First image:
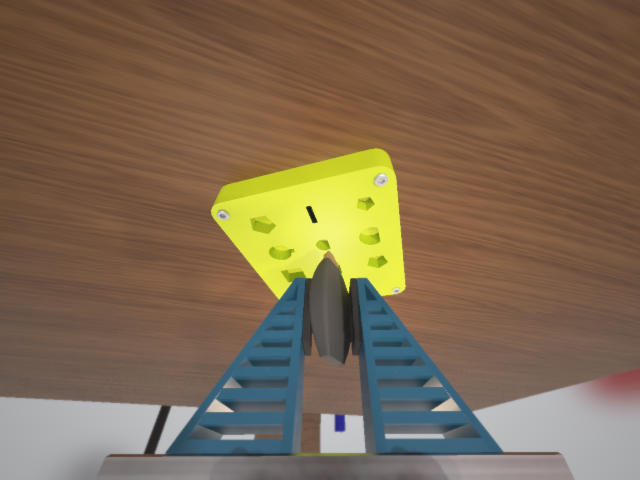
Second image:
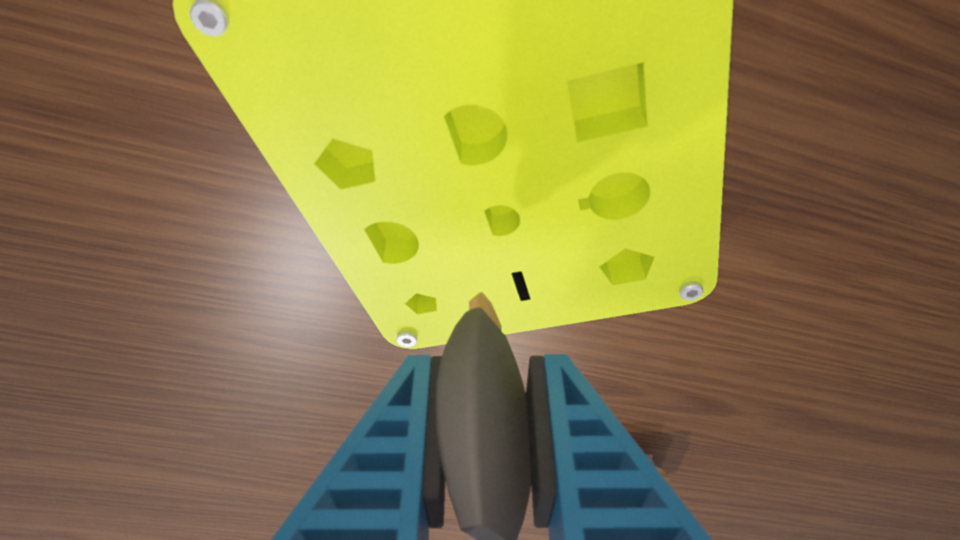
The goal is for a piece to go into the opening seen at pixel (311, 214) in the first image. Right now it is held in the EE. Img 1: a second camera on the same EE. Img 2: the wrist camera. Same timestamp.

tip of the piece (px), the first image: (330, 253)
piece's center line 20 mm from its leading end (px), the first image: (331, 295)
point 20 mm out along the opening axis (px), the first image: (309, 251)
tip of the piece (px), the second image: (485, 297)
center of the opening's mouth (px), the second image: (521, 286)
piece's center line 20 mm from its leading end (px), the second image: (486, 391)
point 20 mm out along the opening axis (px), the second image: (526, 364)
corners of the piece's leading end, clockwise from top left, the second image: (478, 292), (482, 291), (492, 302), (488, 304)
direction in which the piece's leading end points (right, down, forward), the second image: [0.00, -0.73, 0.68]
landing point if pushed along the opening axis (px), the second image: (484, 251)
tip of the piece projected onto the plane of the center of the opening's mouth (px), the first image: (330, 232)

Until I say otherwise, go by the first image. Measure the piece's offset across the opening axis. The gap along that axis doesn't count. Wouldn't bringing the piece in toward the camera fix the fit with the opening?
Yes

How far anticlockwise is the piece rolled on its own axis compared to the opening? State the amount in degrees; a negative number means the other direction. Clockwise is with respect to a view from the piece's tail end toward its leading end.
14

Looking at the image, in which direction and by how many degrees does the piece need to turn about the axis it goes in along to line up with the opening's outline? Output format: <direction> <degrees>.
clockwise 14

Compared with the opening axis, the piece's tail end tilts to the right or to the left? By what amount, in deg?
0 degrees

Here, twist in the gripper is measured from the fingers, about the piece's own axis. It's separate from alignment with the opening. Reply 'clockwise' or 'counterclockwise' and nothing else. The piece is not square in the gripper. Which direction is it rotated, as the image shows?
counterclockwise
